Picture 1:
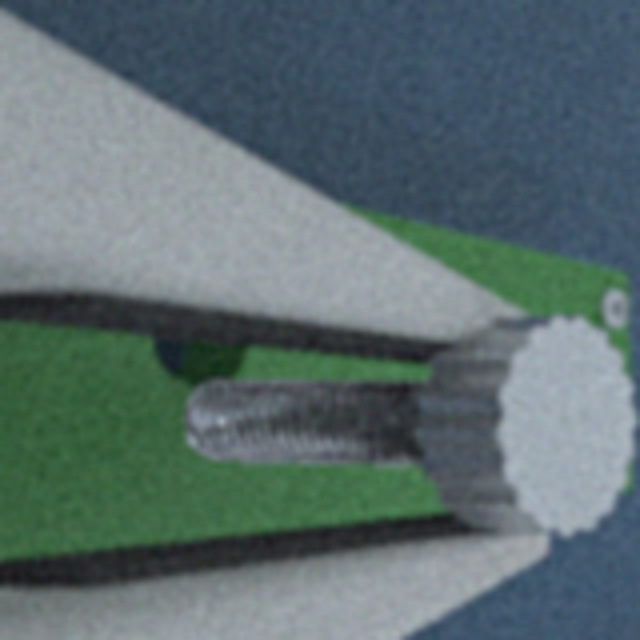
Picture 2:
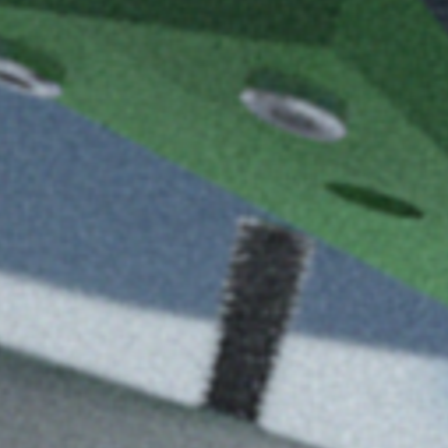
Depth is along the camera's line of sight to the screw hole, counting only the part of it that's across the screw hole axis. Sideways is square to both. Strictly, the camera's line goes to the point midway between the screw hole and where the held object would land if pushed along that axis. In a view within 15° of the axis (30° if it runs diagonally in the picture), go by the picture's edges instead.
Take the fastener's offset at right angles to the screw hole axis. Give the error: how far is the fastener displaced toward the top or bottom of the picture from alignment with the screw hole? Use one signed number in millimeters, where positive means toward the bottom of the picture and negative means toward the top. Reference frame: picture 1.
+6.0 mm
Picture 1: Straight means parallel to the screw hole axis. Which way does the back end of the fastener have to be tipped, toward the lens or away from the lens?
Away from the lens
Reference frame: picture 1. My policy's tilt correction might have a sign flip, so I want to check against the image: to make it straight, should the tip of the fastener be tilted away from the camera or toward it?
The tip should be tilted toward the camera.
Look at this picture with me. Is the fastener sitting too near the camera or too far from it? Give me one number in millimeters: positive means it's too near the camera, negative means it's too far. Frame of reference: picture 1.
+2.5 mm
